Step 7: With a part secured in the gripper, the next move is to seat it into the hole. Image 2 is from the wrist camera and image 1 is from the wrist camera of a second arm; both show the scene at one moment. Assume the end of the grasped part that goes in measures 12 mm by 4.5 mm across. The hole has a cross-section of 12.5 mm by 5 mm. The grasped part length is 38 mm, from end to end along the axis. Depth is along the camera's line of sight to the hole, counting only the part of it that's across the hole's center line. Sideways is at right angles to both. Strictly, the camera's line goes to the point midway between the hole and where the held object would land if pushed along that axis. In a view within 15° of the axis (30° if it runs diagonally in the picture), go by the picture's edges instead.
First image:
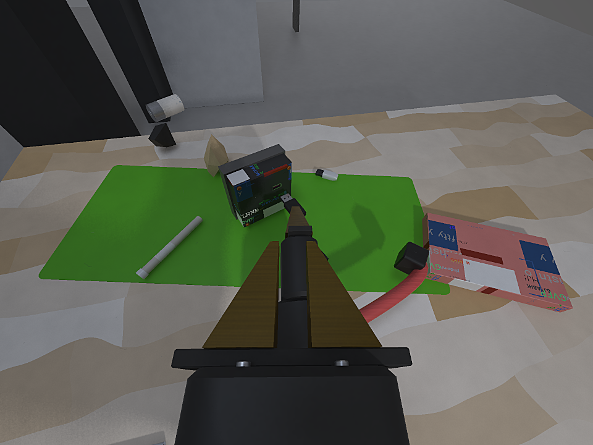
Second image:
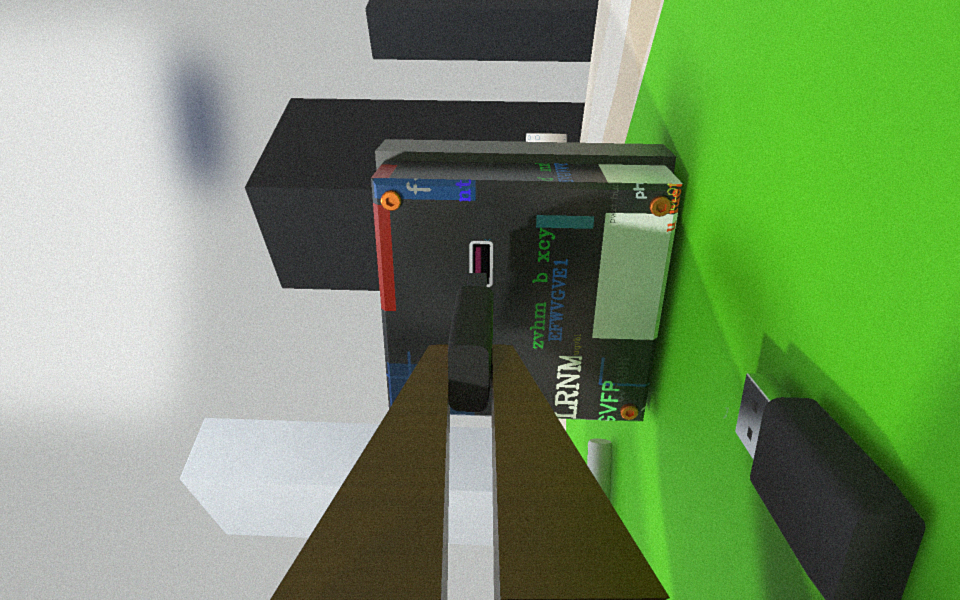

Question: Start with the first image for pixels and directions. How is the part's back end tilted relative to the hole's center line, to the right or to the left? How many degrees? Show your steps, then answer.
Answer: Tip at (284, 196)
10 mm back along its center line: (288, 201)
If it were straight, that would be at (288, 201)
The difference has a component of 0.0 px to the left
At about 0.81 px/mm, that's 0.0 / 0.81 = 0.0 mm
Its back end leans asin(0.0 / 10) = 0° that way
Answer: 0°
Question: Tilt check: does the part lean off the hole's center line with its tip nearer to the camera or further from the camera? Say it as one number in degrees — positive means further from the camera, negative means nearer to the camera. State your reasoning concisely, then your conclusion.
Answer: If it were straight, the part would be seen about 55° from end-on
It's seen about 55° from end-on
Its back end leans 55 - 55 = 0°
Answer: 0
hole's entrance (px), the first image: (276, 186)
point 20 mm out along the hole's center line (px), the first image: (284, 196)
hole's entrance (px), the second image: (481, 264)
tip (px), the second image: (477, 294)
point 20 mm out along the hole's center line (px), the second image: (477, 296)
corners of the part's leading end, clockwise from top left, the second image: (468, 272), (486, 272), (486, 315), (468, 314)
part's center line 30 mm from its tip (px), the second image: (470, 358)
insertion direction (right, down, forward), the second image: [0.05, -0.45, 0.89]
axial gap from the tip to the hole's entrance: 18.9 mm
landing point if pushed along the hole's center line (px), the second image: (481, 264)
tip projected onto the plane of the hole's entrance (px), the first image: (276, 186)
